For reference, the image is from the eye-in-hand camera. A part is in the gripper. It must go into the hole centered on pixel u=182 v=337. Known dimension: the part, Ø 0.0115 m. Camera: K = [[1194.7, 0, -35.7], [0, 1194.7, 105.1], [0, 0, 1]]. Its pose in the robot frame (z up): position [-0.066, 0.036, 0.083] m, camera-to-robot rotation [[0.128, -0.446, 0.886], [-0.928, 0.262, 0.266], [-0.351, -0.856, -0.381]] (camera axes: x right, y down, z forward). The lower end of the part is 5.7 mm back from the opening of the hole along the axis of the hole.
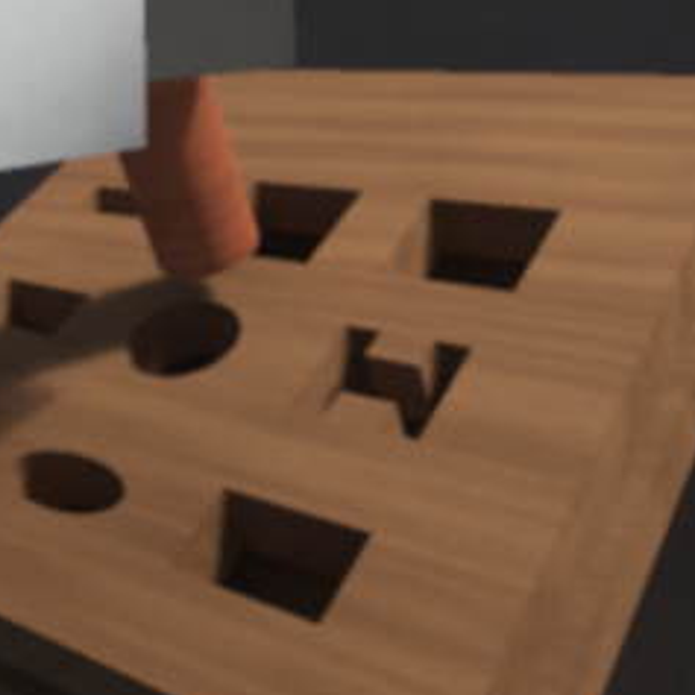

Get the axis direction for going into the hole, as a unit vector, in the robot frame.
[0.00, 0.00, -1.00]
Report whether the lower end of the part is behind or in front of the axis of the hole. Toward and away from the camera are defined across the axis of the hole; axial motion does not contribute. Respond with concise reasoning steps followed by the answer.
Tip at [206, 246], hole at [182, 337]
Gap along the axis ≈ 5.7 mm
Pushed straight in, it lands at [220, 288]
Its miss has a component of 35.7 px away from the viewer
Scale that way ≈ 5.42 px/mm
Offset = 35.7 / 5.42 = 6.6 mm
Final answer: behind
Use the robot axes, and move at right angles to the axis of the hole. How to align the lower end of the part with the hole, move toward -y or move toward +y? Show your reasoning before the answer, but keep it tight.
Move to the right ≈ -5.6 mm, along [0.15, -0.99, 0.00]
Move away from the viewer ≈ -6.6 mm, along [0.99, 0.15, 0.00]
y: -5.6 × -0.99 + -6.6 × 0.15 = 4.6 mm
Final answer: +y
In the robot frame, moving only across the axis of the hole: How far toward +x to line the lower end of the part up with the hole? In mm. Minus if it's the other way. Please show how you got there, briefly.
Move to the right ≈ -5.6 mm, along [0.15, -0.99, 0.00]
Move away from the viewer ≈ -6.6 mm, along [0.99, 0.15, 0.00]
x: -5.6 × 0.15 + -6.6 × 0.99 = -7.4 mm
Final answer: -7.4
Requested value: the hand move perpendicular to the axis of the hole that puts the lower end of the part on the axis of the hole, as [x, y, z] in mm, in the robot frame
[-7.3, 4.6, 0.0]
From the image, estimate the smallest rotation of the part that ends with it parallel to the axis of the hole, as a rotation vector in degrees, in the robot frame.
[0, 0, 0]
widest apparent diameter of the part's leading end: 106 px
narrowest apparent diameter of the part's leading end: 57 px
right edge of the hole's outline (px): [239, 319]
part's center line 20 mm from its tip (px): [153, 90]
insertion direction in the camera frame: [0.35, 0.86, 0.38]
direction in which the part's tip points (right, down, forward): [0.35, 0.86, 0.38]
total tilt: 0 deg
